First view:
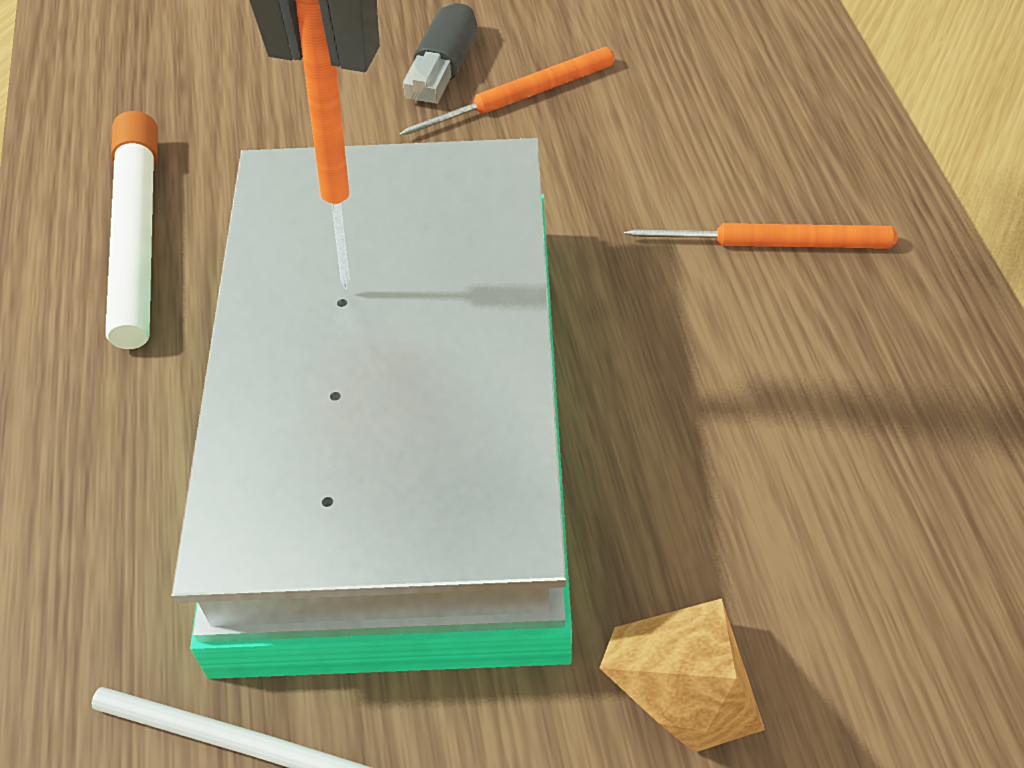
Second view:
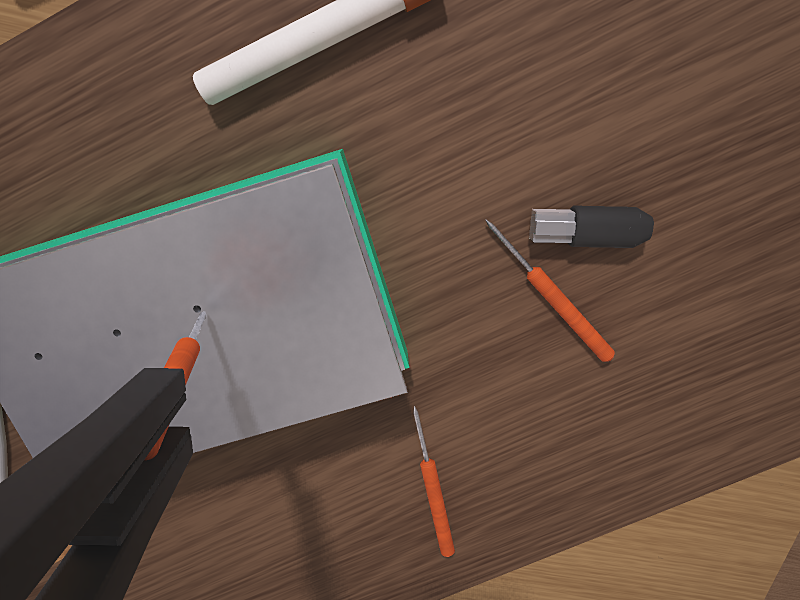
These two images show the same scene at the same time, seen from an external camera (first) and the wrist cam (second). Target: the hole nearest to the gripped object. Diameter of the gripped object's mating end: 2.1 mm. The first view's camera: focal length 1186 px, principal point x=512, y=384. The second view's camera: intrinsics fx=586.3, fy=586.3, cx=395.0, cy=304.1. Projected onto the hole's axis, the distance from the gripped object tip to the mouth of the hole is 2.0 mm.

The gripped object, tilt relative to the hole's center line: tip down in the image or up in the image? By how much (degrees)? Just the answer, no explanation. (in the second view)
up, 1°

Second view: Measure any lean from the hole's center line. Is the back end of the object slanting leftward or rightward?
It slants rightward.

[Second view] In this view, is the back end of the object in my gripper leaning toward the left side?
No

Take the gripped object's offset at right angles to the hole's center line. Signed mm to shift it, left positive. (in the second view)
3.1 mm

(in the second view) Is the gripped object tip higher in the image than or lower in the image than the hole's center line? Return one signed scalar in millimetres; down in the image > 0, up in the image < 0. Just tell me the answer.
0.3

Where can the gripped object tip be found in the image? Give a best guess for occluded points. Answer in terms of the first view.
x=346, y=288

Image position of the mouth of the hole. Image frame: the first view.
x=342, y=302

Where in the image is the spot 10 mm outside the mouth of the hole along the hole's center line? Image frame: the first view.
x=336, y=275

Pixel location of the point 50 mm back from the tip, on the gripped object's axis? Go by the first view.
x=326, y=119

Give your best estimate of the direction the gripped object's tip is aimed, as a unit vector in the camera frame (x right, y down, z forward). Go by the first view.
[-0.02, 0.68, 0.73]

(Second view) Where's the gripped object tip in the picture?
x=204, y=311

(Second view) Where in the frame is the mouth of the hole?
x=197, y=308

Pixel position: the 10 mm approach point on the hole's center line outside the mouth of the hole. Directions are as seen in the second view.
x=187, y=319

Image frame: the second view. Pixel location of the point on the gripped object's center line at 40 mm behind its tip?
x=180, y=364

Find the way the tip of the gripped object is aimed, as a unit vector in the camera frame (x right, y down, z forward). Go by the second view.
[-0.14, -0.34, 0.93]

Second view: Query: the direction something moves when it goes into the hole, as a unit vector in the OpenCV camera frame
[-0.03, -0.33, 0.95]

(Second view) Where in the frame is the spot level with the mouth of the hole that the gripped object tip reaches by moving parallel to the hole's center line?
x=206, y=309

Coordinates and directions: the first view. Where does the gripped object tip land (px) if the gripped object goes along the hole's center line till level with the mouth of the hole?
x=347, y=294
